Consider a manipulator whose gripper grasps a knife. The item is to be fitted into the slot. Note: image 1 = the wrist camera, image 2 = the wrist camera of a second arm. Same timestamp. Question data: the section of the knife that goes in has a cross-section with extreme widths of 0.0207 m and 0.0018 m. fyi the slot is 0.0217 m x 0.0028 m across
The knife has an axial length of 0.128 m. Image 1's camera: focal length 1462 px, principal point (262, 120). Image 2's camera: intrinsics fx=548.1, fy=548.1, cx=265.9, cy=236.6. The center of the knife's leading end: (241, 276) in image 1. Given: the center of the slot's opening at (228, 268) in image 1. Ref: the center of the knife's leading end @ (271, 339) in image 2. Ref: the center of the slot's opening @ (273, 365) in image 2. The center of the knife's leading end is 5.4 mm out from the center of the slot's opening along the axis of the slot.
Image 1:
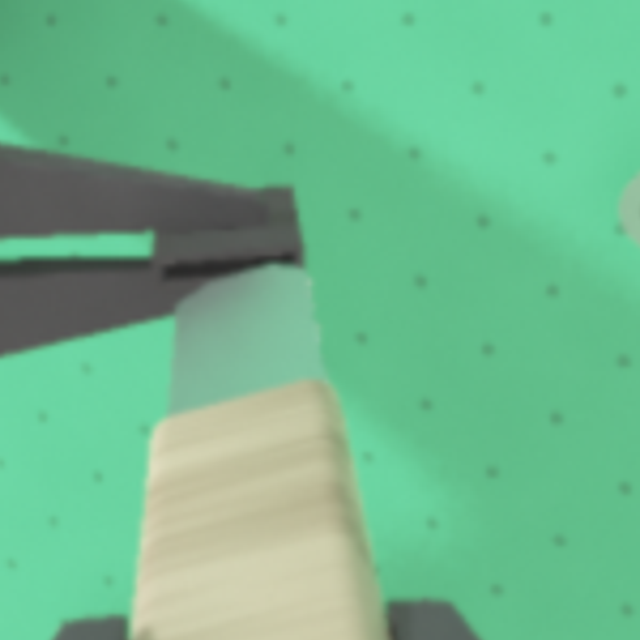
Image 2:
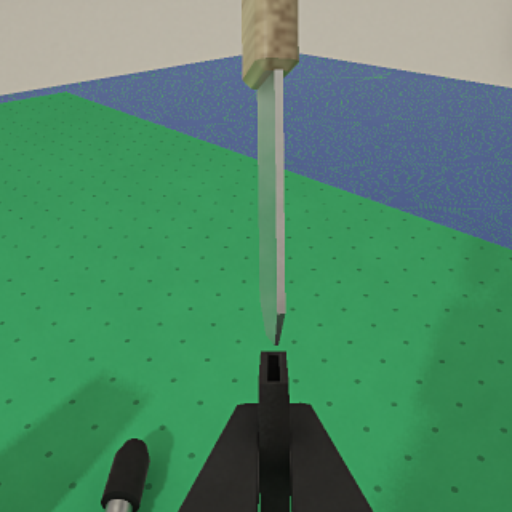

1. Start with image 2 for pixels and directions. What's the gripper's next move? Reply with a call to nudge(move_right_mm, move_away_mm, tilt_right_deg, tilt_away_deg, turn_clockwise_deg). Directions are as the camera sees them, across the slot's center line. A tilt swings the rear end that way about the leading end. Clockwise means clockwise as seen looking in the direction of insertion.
nudge(0.3, -2.0, 0, 0, 11)
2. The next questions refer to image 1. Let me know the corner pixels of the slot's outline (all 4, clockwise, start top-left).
(161, 265), (294, 254), (295, 271), (163, 281)
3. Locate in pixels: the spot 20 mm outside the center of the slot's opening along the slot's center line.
(229, 309)
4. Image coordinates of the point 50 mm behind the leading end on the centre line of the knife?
(247, 399)
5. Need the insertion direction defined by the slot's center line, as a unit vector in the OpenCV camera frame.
[-0.03, -0.21, 0.98]
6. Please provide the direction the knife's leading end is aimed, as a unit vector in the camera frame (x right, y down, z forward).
[-0.03, -0.21, 0.98]
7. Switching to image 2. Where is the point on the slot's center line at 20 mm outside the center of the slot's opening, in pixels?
(272, 277)
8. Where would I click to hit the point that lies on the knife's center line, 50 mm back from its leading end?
(269, 119)
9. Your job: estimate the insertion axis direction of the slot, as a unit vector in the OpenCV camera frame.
[0.01, 1.00, 0.06]
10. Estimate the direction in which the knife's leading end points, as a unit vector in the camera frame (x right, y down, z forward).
[0.01, 1.00, 0.06]
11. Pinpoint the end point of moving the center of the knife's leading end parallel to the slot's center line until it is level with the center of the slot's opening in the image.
(272, 363)
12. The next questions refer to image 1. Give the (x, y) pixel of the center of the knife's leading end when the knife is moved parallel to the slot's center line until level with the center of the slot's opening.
(241, 265)
